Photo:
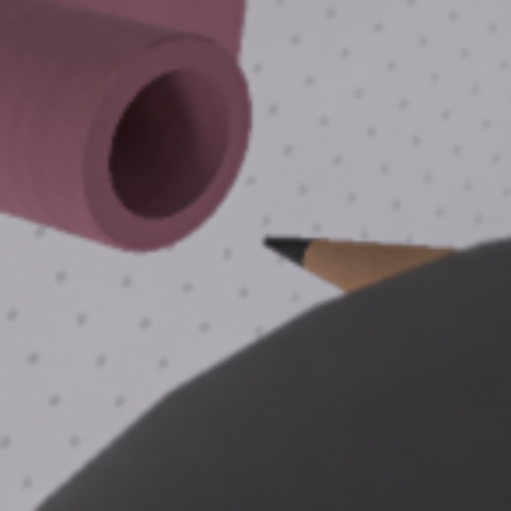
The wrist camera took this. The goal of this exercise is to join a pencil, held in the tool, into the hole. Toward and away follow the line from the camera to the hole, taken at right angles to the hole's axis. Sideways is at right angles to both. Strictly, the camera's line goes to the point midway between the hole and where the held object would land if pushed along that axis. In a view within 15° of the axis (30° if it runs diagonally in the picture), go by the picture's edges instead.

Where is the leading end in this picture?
(267, 241)
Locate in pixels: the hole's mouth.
(171, 143)
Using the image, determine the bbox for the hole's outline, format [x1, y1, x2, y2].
[109, 68, 229, 219]
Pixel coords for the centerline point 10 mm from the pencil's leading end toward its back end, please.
(360, 268)
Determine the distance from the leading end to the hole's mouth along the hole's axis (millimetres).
10.0
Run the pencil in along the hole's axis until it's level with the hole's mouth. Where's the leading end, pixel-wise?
(179, 215)
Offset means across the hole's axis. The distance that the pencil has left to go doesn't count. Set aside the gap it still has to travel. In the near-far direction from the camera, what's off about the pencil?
It's too far from the camera.
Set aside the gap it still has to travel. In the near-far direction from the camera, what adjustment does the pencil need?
Move it nearer the camera.
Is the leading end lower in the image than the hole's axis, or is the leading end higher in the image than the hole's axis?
lower
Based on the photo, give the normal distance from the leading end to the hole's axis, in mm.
6.6
